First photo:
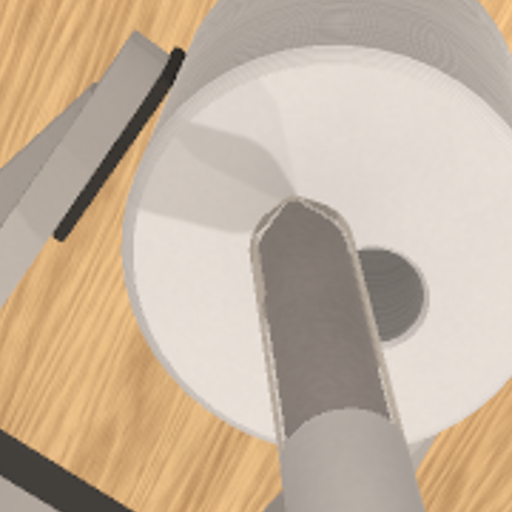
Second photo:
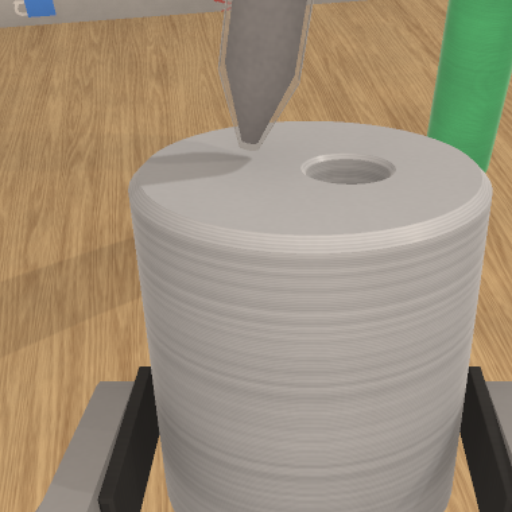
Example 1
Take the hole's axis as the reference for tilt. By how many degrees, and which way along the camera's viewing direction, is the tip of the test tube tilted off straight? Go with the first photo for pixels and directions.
5° toward the camera

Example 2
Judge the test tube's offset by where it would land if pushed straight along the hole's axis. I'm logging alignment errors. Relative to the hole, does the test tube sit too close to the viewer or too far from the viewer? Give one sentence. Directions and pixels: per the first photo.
It sits too close to the viewer.

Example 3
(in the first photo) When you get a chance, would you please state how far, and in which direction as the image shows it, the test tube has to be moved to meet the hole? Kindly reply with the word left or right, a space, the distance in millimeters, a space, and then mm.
right 8.5 mm

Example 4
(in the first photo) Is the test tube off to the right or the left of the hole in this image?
The left

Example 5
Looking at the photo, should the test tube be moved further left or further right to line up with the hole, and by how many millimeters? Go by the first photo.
Further right, 8.5 mm

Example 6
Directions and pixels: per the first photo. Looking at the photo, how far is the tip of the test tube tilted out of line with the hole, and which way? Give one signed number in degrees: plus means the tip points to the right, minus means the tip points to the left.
-9°

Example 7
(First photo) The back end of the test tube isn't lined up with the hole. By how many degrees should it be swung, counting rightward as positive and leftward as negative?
-9°
